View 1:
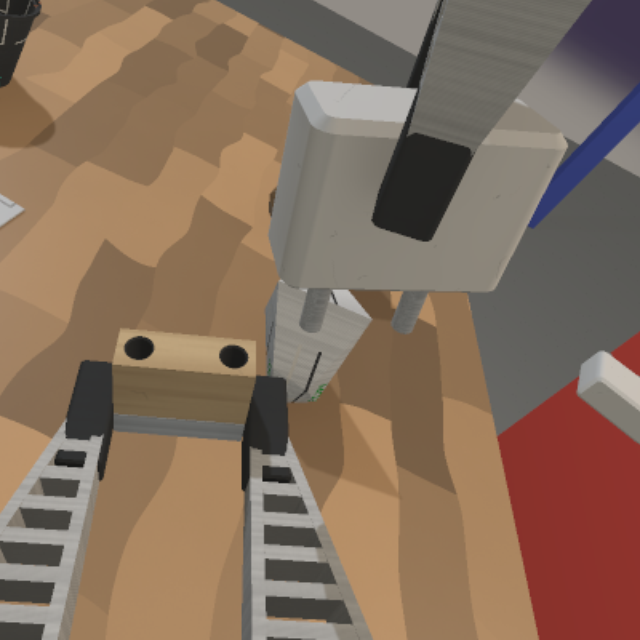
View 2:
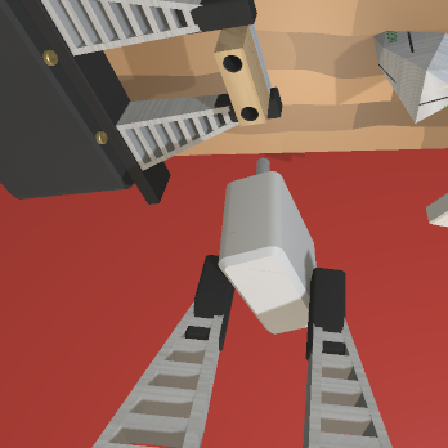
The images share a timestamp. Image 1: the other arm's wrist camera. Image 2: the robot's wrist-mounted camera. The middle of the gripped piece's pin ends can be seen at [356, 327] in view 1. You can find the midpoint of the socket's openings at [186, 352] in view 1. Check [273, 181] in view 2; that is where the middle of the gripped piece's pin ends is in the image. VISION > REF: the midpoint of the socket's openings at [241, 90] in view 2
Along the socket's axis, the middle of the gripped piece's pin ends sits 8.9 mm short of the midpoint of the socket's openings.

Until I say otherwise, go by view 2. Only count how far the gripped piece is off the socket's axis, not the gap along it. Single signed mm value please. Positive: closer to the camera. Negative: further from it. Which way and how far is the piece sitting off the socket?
-30
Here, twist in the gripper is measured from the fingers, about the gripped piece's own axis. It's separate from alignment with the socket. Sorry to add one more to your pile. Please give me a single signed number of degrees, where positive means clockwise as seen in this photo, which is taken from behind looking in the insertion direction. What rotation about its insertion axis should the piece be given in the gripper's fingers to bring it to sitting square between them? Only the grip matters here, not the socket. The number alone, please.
24
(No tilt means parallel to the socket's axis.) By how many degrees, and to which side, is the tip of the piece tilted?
4° to the left
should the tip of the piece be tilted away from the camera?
no
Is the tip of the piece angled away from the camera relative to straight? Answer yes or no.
yes
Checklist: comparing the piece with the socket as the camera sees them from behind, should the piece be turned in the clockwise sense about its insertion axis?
Yes
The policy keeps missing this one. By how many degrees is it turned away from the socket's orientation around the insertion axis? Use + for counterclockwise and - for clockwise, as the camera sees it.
6°
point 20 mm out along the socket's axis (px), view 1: [194, 280]
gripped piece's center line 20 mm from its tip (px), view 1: [383, 247]
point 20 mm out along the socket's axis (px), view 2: [233, 128]
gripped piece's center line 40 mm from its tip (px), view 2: [273, 278]
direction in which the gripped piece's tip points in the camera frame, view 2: [-0.07, -0.65, 0.75]
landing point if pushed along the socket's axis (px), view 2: [274, 163]
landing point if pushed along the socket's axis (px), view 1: [344, 355]
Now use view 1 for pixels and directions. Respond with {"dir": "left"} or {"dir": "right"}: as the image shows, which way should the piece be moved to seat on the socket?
{"dir": "left"}
